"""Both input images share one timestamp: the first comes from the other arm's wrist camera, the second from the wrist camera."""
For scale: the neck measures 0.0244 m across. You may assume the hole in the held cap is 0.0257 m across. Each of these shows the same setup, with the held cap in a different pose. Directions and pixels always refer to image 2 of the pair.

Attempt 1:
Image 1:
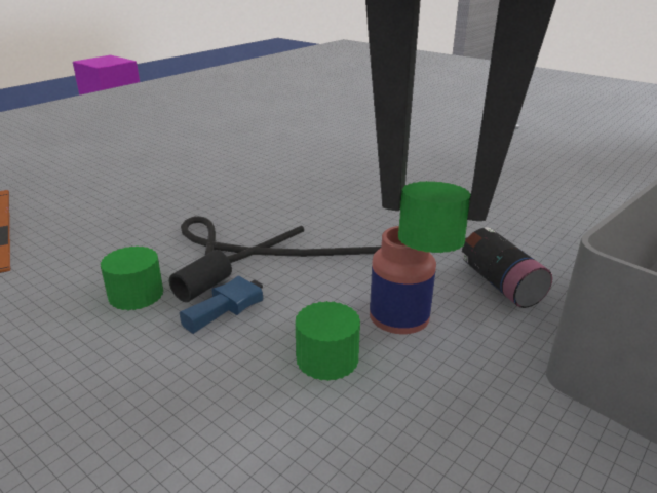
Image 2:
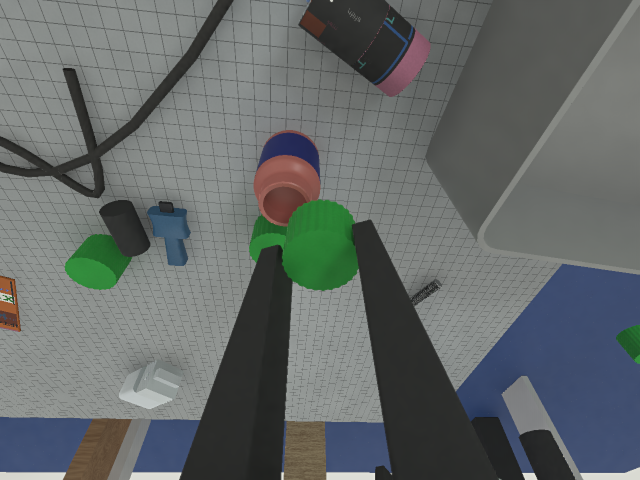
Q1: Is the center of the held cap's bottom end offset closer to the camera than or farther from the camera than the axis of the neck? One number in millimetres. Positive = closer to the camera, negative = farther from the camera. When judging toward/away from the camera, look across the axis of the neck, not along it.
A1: -7
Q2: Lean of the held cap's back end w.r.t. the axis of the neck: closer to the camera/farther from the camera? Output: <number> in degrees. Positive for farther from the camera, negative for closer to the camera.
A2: -5

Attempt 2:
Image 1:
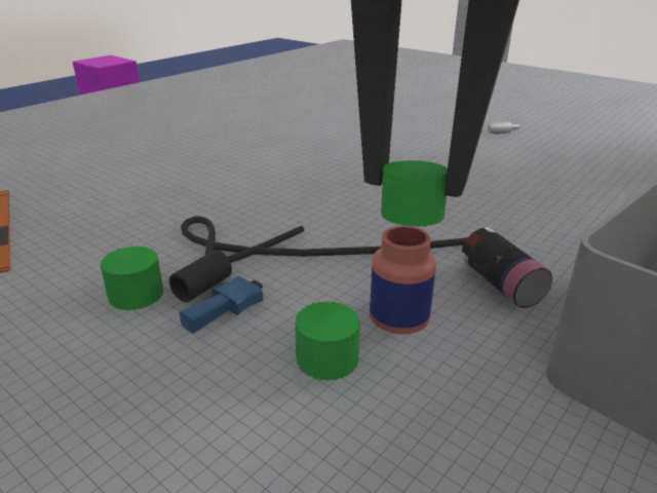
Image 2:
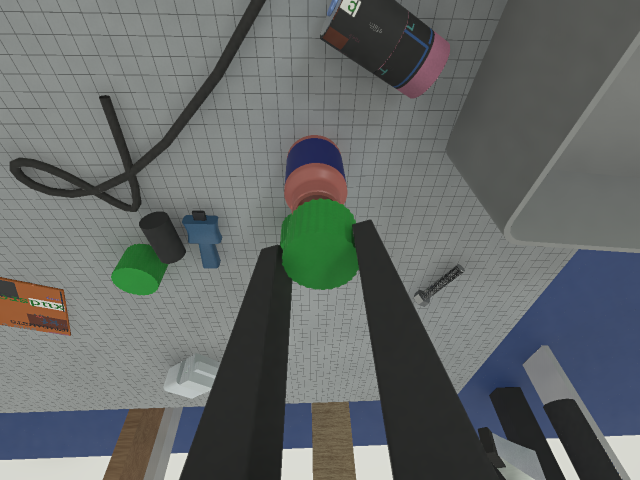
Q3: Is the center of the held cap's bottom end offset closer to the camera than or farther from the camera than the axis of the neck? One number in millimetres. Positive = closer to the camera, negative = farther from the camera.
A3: 0
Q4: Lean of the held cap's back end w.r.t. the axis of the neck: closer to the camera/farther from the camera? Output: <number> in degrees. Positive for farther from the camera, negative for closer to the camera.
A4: -5

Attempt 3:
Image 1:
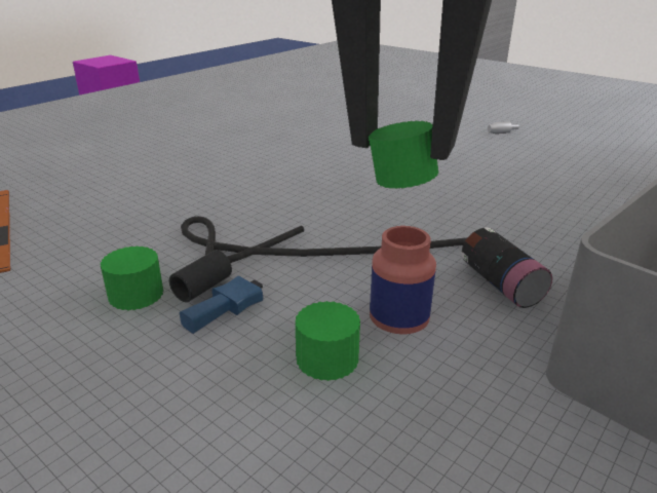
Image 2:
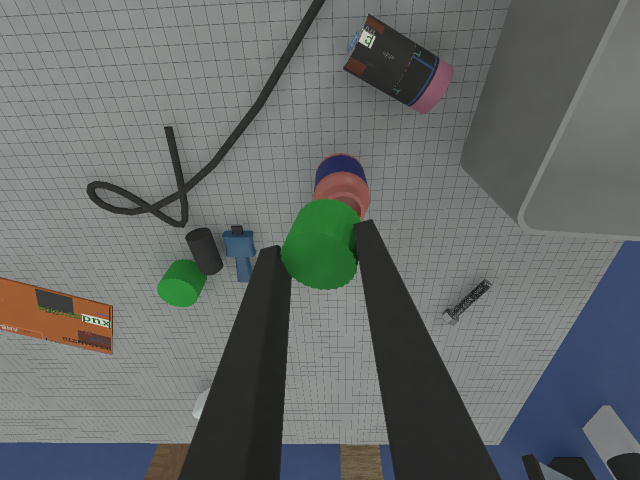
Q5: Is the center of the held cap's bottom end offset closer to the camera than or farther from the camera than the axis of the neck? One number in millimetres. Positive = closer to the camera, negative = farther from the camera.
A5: 8
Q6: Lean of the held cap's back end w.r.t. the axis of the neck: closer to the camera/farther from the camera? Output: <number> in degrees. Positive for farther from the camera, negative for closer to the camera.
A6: 4

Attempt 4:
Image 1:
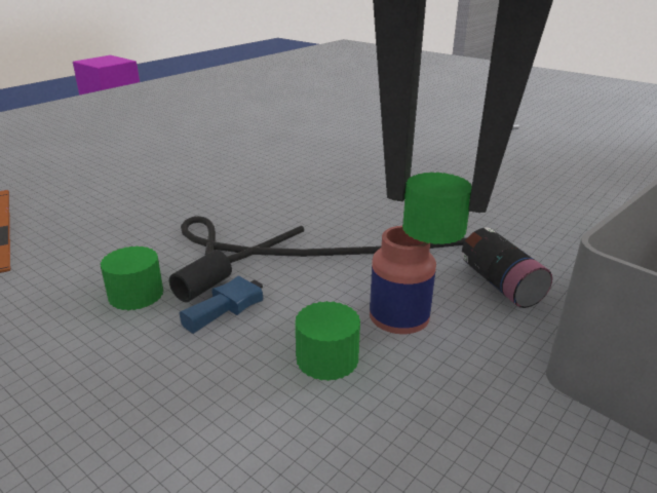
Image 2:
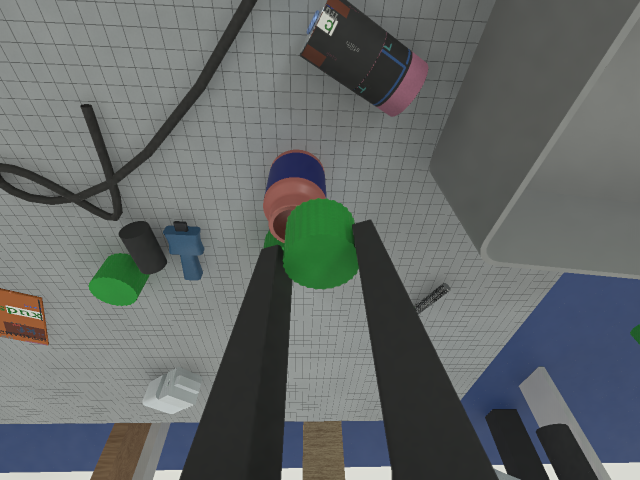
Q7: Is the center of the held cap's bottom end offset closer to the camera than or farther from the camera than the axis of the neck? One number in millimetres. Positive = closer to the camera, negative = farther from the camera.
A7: 5
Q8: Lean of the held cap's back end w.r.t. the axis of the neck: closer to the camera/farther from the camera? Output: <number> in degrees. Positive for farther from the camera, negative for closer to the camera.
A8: 0

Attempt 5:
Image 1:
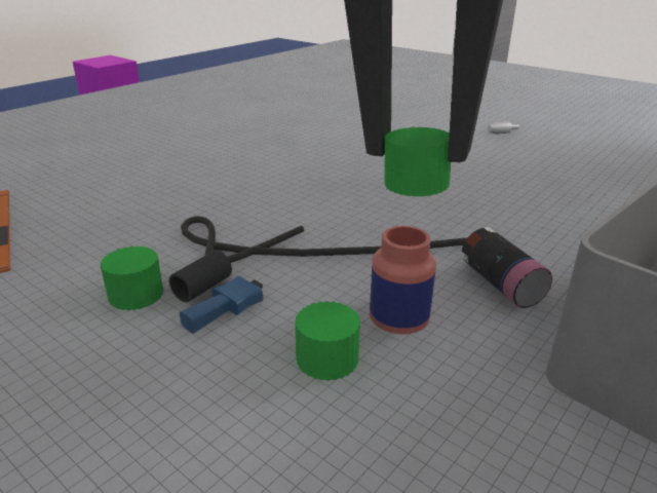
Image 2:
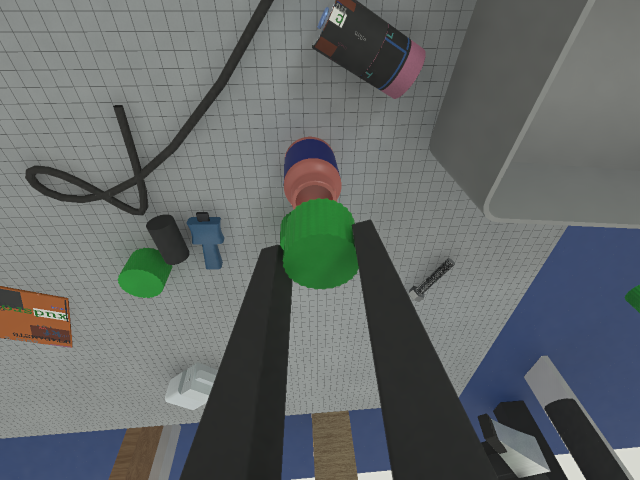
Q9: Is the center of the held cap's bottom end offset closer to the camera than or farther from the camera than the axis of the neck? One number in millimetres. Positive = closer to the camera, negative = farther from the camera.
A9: 4
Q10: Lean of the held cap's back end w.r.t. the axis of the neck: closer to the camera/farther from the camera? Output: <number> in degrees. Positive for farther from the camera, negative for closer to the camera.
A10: 1

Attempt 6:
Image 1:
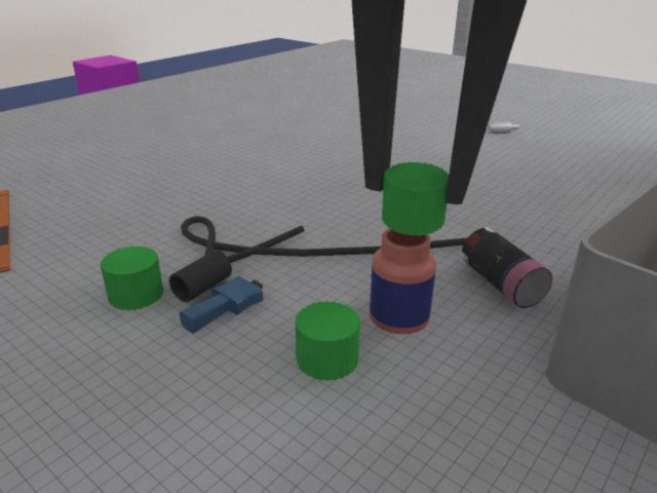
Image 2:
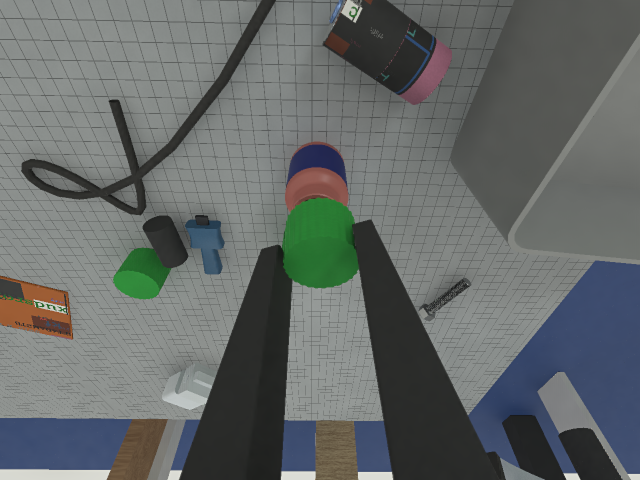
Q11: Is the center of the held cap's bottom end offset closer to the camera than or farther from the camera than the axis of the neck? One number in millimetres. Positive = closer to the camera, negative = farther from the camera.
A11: 2
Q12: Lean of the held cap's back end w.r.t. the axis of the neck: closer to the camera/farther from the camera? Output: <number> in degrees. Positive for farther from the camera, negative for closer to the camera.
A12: 4
